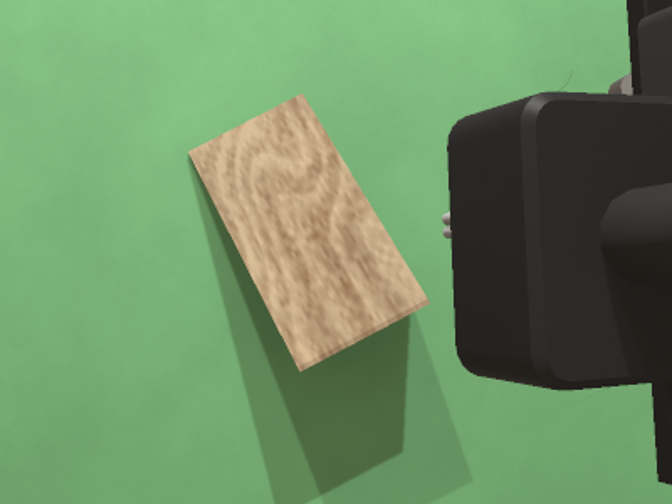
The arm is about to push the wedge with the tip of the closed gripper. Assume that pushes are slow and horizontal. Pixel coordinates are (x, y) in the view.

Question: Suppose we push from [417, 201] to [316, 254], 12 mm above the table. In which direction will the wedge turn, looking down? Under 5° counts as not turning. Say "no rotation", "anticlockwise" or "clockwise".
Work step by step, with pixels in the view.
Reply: In the view, it goes mostly left.
The center of mass is at [317, 255].
The push's line passes through the center of mass.
Pushing left, through the center of mass, slides it with almost no turn.
Answer: no rotation
